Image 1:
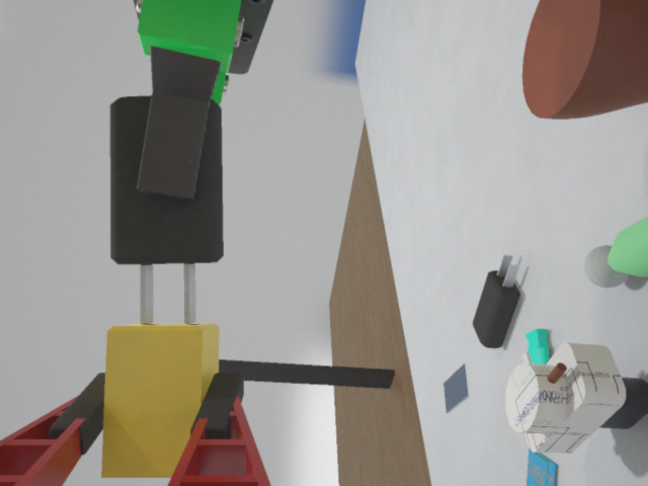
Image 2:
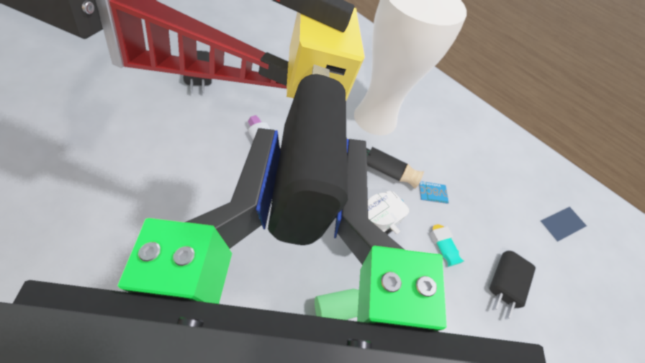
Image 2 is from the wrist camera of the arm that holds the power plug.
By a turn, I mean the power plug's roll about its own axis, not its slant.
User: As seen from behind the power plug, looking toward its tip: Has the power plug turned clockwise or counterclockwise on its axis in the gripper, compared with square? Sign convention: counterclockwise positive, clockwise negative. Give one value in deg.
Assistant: -16.4
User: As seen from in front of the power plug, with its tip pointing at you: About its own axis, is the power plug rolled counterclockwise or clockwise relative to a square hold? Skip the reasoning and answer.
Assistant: counterclockwise
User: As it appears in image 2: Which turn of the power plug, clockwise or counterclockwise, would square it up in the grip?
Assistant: counterclockwise
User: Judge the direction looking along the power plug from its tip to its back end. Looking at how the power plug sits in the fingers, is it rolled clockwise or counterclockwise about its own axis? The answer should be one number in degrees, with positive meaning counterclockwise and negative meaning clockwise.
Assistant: +16.4
